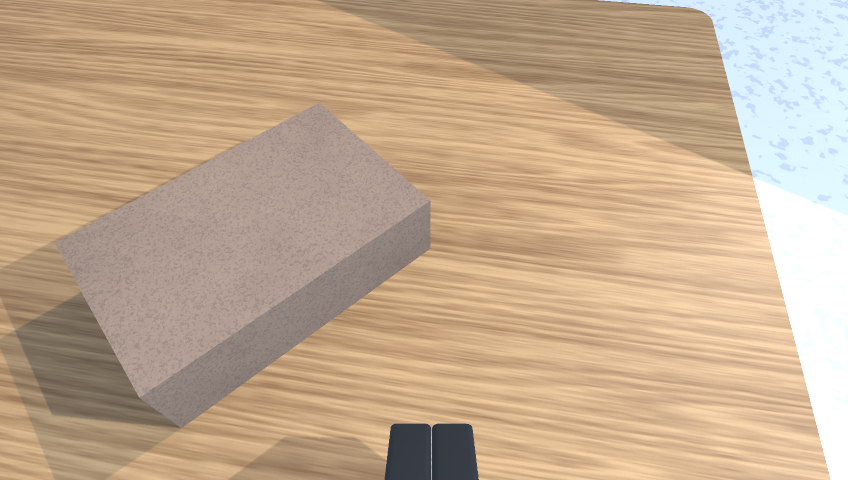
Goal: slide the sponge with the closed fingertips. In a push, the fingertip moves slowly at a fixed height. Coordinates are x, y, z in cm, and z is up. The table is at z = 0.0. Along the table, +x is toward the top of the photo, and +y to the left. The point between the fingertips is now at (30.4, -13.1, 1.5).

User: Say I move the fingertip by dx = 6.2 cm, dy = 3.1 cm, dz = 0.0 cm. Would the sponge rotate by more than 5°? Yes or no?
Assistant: Yes

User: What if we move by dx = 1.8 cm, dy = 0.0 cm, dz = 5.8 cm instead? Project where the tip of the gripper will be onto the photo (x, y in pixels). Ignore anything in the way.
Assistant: (430, 266)
